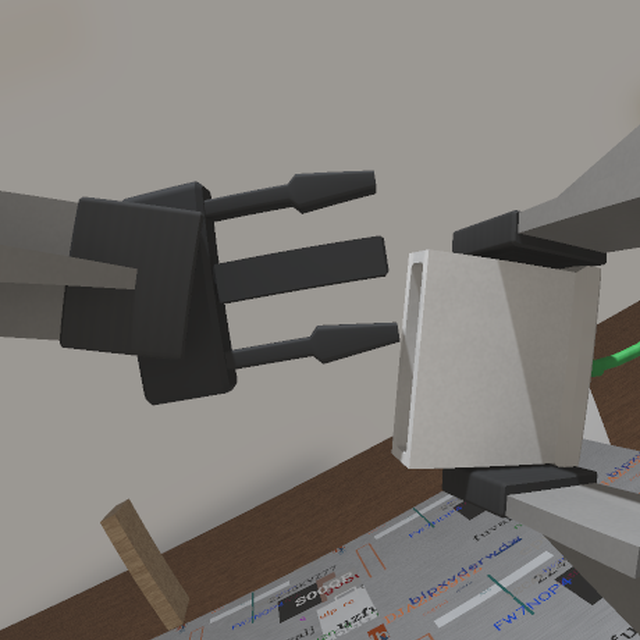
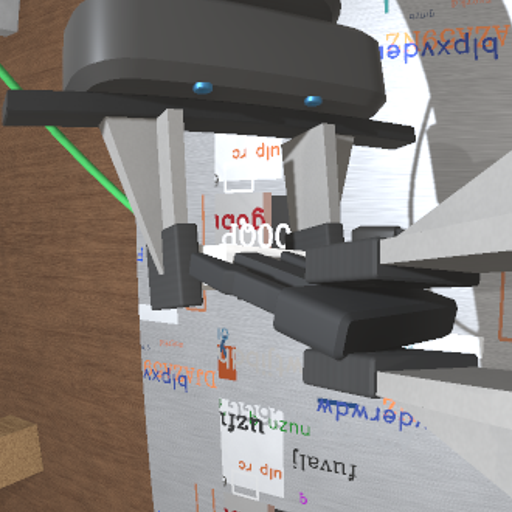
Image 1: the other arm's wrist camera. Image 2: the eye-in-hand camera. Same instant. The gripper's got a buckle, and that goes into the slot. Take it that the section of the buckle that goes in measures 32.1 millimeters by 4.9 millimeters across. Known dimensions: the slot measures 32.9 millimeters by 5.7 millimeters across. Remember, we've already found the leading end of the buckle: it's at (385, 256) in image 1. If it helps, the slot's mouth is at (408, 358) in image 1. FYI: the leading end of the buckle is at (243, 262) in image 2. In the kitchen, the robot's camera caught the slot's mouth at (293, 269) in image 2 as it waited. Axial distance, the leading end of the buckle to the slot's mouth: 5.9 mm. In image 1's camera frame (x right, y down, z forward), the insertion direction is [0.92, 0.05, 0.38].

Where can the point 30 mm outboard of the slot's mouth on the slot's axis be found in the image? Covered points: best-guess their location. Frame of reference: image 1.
(231, 348)
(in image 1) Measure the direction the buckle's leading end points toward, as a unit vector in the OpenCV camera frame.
[0.98, -0.16, 0.11]
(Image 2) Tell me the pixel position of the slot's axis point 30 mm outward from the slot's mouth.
(372, 271)
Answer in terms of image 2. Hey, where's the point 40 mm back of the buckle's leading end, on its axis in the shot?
(387, 320)
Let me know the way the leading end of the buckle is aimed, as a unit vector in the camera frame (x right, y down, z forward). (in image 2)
[-0.70, -0.31, 0.65]
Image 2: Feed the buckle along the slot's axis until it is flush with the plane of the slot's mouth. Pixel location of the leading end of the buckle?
(231, 262)
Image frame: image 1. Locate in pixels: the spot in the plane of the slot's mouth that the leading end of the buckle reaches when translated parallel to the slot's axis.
(419, 260)
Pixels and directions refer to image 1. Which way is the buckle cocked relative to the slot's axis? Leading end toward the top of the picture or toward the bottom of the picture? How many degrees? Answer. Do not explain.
up, 14 deg
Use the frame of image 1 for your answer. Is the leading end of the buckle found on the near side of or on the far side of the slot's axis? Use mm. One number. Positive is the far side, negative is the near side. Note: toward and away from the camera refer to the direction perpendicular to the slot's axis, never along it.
-0.6
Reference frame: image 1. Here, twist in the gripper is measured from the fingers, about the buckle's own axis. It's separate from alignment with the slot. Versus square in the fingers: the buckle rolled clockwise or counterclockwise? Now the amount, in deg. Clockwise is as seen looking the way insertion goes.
counterclockwise, 6 deg
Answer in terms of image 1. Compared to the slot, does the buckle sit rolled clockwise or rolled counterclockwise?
counterclockwise
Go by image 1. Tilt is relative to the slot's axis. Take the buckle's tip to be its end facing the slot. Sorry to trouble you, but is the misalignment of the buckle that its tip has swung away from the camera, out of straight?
No
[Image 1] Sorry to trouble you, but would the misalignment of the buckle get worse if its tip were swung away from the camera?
No
